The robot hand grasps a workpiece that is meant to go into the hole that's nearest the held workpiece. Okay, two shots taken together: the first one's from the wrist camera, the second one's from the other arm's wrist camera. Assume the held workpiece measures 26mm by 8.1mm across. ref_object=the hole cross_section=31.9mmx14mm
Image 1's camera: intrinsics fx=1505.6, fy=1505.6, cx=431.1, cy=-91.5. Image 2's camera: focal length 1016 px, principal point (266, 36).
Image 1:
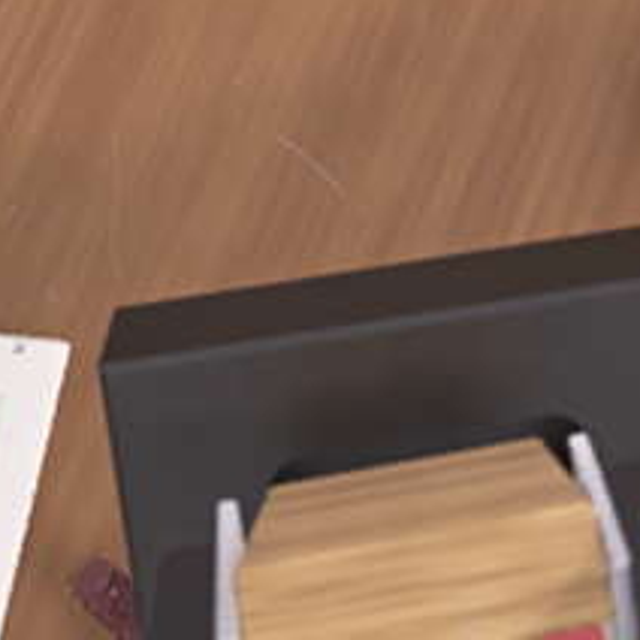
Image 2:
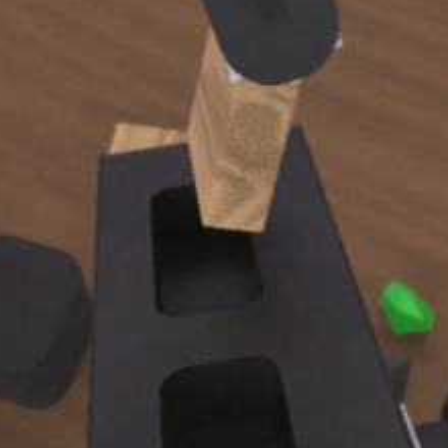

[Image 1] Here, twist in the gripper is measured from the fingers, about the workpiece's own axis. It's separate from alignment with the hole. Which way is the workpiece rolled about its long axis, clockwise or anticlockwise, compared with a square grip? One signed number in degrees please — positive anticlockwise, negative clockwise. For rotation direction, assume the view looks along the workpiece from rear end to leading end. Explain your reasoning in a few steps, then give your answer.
Across its leading end, its midline runs from (274, 533) to (548, 481)
Square in the fingers, that would run from (274, 533) to (548, 481)
So it's rolled about 0°
Answer: 0
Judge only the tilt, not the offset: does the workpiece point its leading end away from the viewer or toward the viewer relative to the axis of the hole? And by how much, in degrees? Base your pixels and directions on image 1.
19° away
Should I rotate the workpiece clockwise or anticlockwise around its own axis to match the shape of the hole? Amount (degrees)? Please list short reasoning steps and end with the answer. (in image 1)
Across its leading end, its midline runs from (274, 533) to (548, 481)
Matched to the hole, that would run from (273, 530) to (548, 484)
So it's rolled about 1° anticlockwise
Answer: 1° clockwise
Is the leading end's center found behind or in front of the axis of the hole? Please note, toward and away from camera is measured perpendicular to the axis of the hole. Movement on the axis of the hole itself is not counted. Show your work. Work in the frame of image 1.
Image 1: leading end at (412, 507), hole at (434, 502)
Image 2: leading end at (222, 180), hole at (202, 241)
Let g be the gap along the axis, d the offset away from image 1's camera, and s the offset to the right in image 1
s ≈ -2.2 mm
In image 1 it looks 0.0 mm out along the axis: 0.47 g + 0.88 d + 0.01 s = 0.0
In image 2 it looks 7.8 mm out along the axis: 0.83 g - 0.01 d - 0.56 s = 7.8
Solving: g = 7.9 mm, d = -4.2 mm
Answer: in front
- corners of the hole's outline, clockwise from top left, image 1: (264, 462), (584, 409), (600, 540), (284, 595)
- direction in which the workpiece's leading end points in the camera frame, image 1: [-0.03, 0.22, 0.98]
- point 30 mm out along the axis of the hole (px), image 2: (171, 46)
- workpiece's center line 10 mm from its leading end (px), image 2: (237, 116)
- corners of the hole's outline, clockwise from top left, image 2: (149, 190), (239, 176), (265, 303), (155, 322)
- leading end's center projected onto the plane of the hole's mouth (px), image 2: (228, 227)
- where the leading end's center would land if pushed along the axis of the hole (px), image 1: (405, 467)
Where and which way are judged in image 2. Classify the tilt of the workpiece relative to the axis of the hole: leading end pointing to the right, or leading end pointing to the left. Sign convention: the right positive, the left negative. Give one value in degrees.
-19
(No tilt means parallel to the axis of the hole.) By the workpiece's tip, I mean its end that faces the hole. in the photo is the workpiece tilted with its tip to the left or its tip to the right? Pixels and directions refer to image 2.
left
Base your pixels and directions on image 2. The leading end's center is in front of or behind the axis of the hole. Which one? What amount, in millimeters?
2.4 mm behind
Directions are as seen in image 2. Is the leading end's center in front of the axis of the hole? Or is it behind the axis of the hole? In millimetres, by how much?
2.4 mm behind
